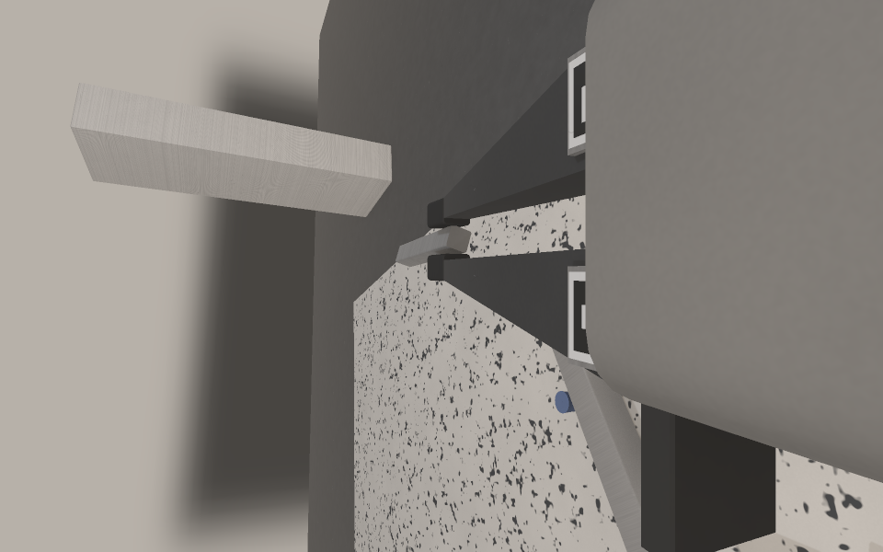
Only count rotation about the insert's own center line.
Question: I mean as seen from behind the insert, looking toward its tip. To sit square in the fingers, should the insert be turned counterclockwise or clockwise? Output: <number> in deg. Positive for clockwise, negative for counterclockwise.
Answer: -18
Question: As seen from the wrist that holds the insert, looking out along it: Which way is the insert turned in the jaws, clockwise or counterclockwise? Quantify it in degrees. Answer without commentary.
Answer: 18° clockwise
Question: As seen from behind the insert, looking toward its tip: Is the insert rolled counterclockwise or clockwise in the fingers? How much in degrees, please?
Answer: 18° clockwise
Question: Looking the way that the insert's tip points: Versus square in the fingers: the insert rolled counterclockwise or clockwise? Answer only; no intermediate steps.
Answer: Clockwise
